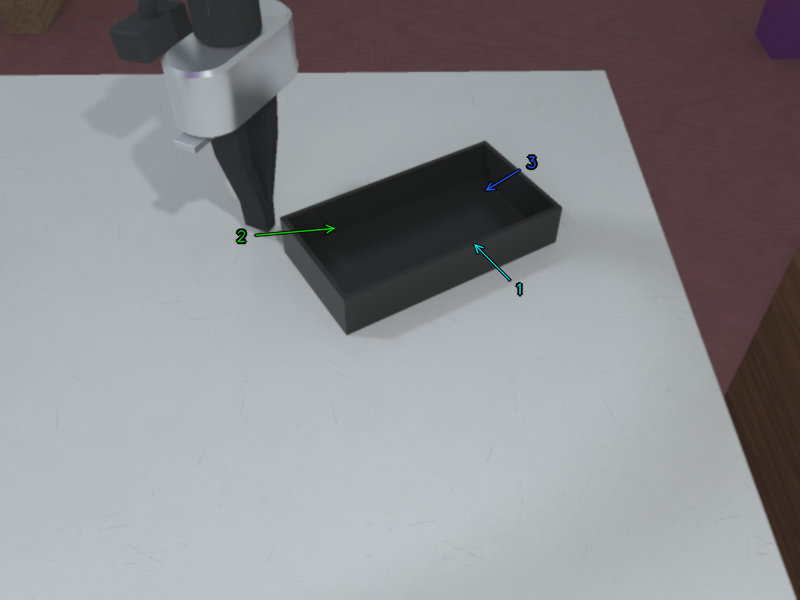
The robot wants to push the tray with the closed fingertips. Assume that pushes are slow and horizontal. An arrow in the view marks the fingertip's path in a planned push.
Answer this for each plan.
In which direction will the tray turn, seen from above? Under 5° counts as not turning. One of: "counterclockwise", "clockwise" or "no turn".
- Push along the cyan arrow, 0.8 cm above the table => counterclockwise
